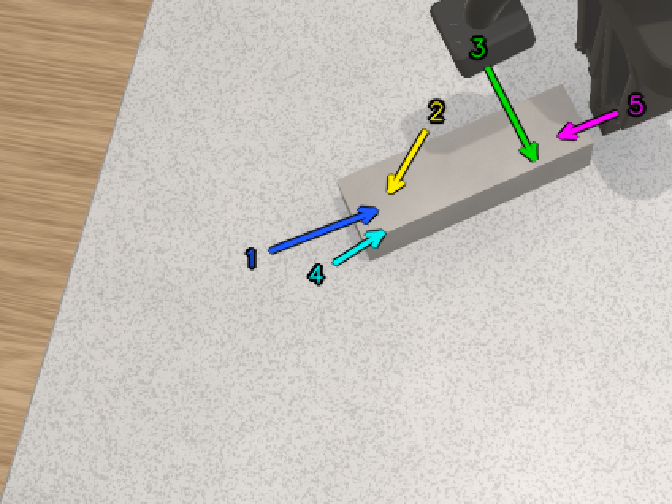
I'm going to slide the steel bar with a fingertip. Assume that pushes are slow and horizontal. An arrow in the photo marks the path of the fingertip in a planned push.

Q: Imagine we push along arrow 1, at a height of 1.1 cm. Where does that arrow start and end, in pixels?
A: From [271, 250] to [374, 211]

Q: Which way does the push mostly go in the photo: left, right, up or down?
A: right

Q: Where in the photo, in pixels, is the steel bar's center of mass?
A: [466, 172]

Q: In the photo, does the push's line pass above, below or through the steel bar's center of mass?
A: Through it

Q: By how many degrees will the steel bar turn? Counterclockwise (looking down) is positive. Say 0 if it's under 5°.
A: 0
